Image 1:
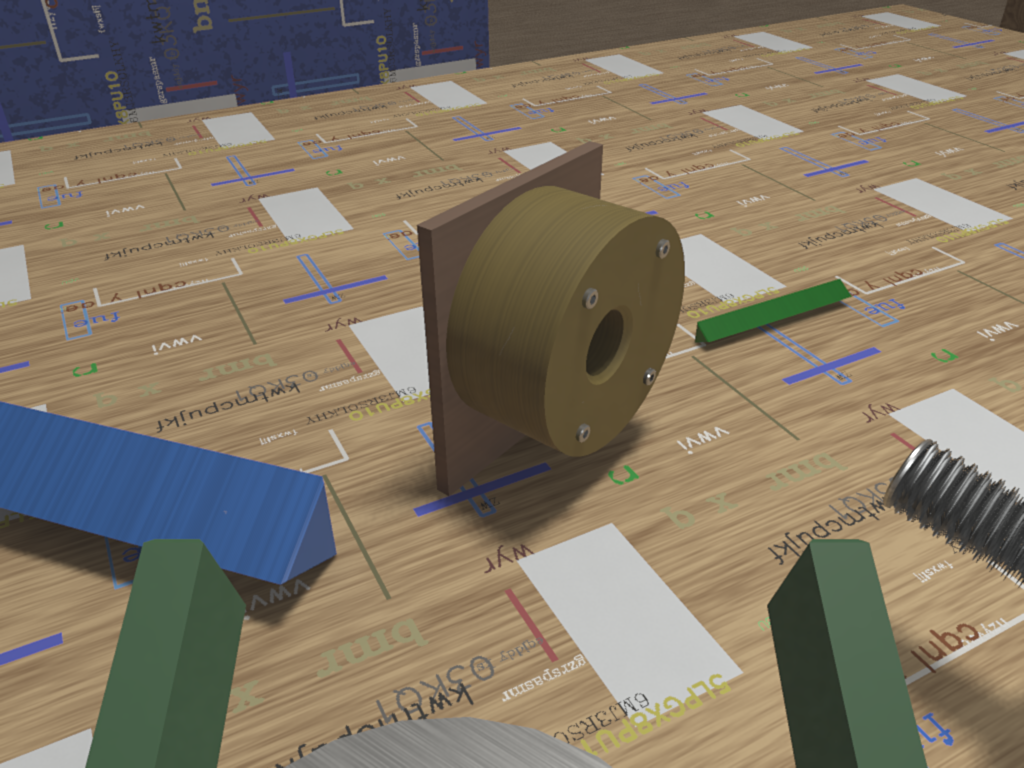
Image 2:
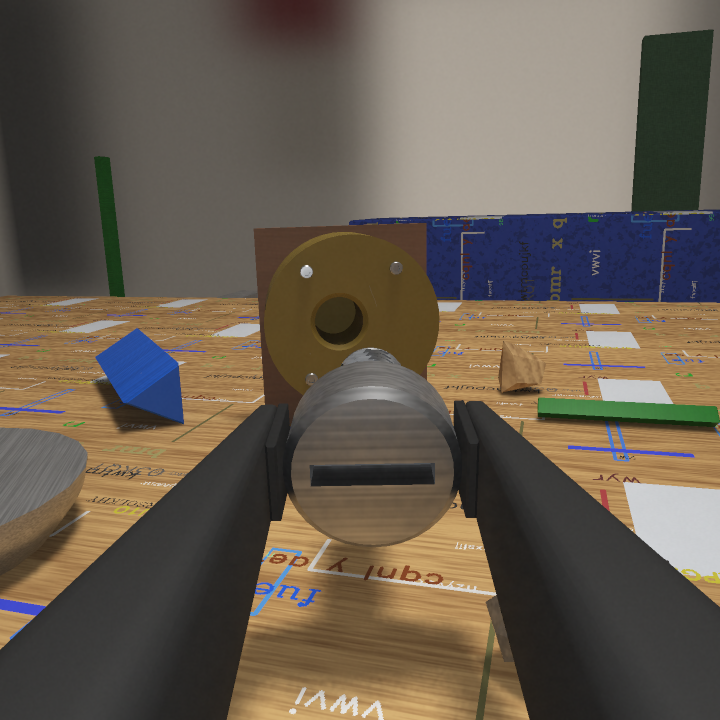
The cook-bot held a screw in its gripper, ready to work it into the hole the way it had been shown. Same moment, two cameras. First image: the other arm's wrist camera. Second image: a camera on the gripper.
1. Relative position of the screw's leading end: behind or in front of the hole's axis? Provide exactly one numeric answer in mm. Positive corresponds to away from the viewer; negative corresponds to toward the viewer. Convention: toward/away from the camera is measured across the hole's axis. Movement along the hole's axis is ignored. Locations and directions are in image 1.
2
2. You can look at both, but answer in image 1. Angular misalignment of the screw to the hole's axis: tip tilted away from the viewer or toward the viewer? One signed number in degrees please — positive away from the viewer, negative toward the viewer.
3
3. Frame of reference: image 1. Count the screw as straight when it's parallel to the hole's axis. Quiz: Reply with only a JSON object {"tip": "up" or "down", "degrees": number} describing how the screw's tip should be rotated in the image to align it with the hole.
{"tip": "down", "degrees": 9}
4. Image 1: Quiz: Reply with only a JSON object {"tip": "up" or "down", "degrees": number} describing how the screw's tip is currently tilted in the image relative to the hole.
{"tip": "up", "degrees": 9}
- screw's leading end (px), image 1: (905, 471)
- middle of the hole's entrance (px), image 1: (610, 345)
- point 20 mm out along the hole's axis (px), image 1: (670, 369)
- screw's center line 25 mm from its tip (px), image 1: (1009, 532)
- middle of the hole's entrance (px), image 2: (339, 321)
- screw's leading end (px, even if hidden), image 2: (370, 378)
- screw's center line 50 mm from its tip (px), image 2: (372, 455)
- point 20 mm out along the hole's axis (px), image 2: (344, 330)
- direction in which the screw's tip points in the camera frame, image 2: [0.01, -0.31, 0.95]
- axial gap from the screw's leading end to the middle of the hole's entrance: 84 mm
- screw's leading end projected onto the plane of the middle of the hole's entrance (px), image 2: (341, 328)
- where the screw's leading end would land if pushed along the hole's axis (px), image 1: (610, 352)
